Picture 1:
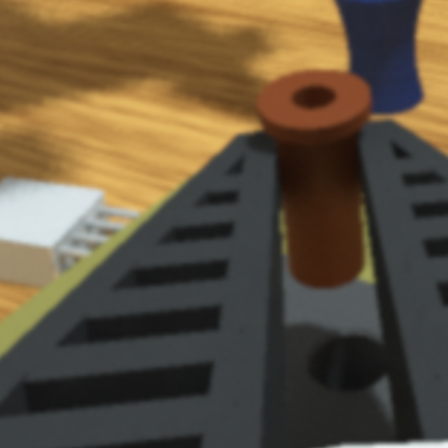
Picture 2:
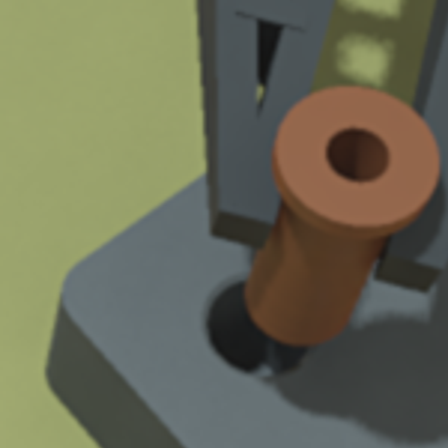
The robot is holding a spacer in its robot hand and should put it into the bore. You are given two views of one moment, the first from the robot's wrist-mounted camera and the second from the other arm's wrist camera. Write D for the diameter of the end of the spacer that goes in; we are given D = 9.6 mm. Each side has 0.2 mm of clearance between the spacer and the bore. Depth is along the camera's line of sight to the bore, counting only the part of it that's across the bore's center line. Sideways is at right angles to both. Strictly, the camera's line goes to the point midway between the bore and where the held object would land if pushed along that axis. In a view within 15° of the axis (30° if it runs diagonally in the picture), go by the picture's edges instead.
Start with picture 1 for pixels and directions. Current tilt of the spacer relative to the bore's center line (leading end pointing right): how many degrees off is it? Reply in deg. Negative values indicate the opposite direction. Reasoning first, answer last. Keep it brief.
Leading end at (327, 262)
20 mm back along its center line: (316, 125)
If it were straight, that would be at (315, 120)
The difference has a component of 0.4 px right
At about 8.64 px/mm, that's 0.4 / 8.64 = 0.0 mm
Its top leans asin(0.0 / 20) = 0° that way
Answer: 0
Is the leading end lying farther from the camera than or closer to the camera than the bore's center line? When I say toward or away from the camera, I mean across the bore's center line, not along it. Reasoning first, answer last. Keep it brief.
Picture 1: leading end at (327, 262), bore at (350, 358)
Picture 2: leading end at (299, 297), bore at (260, 324)
Let g be the gap along the axis, d the offset away from picture 1's camera, and s the offset to the right in picture 1
s ≈ -1.9 mm
In picture 1 it looks 11.3 mm out along the axis: 0.75 g + 0.67 d + 0.01 s = 11.3
In picture 2 it looks 3.5 mm out along the axis: 0.45 g - 0.89 d - 0.1 s = 3.5
Solving: g = 12.7 mm, d = 2.7 mm
Answer: farther
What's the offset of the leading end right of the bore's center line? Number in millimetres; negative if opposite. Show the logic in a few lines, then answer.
Leading end at (327, 262), bore at (350, 358)
Gap along the axis ≈ 12.7 mm
Pushed straight in, it lands at (333, 344)
Its miss has a component of 15.2 px left
Scale that way ≈ 7.9 px/mm
Offset = 15.2 / 7.9 = 1.9 mm
Answer: -1.9
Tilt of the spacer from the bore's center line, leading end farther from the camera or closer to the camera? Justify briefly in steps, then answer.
If it were straight, the spacer would be seen about 53° from end-on
It's seen about 50° from end-on
Its top leans 53 - 50 = 3° closer to the camera, so its leading end points farther from the camera
Answer: farther
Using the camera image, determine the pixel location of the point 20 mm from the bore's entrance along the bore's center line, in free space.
(340, 224)
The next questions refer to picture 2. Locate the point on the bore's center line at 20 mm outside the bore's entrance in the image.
(300, 227)
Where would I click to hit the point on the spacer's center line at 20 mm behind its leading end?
(347, 179)
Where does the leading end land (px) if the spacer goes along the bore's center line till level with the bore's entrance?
(273, 355)
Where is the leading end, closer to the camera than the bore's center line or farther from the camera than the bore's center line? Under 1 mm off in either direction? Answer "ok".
closer
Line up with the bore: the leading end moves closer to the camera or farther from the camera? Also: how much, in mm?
farther, 2.5 mm
